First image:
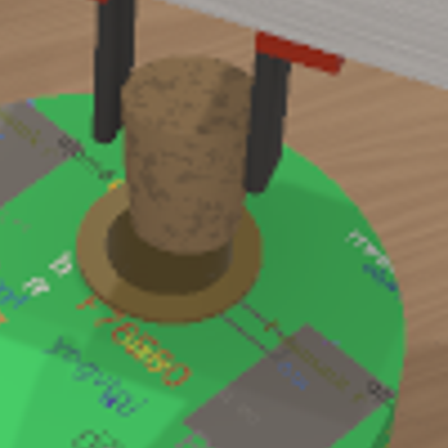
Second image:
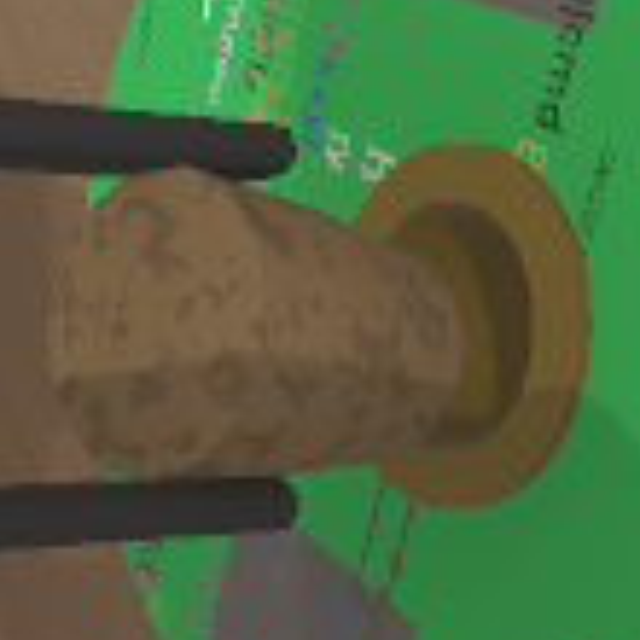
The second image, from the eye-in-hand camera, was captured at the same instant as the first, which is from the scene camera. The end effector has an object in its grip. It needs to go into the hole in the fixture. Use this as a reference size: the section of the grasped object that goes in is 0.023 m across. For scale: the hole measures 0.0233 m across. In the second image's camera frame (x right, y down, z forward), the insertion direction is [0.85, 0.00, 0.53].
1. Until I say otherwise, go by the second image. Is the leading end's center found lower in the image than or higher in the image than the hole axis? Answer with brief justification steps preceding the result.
Leading end at (372, 354), hole at (442, 326)
Gap along the axis ≈ 8.3 mm
Pushed straight in, it lands at (443, 354)
Its miss has a component of 28.5 px toward the bottom of the picture
Scale that way ≈ 10.87 px/mm
Offset = 28.5 / 10.87 = 2.6 mm
Answer: lower
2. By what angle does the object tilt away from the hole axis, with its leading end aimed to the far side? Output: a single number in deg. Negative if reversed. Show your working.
If it were straight, the object would be seen about 51° from end-on
It's seen about 39° from end-on
Its rear end leans 51 - 39 = 12° to the near side, so its leading end points to the far side
Answer: 12
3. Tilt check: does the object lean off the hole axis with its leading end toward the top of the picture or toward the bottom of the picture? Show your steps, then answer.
Leading end at (372, 354)
20 mm back along its center line: (215, 330)
If it were straight, that would be at (182, 354)
The difference has a component of 23.5 px toward the top of the picture
At about 12.31 px/mm, that's 23.5 / 12.31 = 1.9 mm
Its rear end leans asin(1.9 / 20) = 5° that way, so its leading end points toward the bottom of the picture
Answer: down
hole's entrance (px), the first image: (169, 246)
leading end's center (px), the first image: (185, 220)
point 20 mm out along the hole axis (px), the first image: (174, 173)
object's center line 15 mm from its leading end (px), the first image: (188, 152)
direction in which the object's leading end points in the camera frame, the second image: [0.72, 0.10, 0.69]
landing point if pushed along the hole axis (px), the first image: (183, 250)
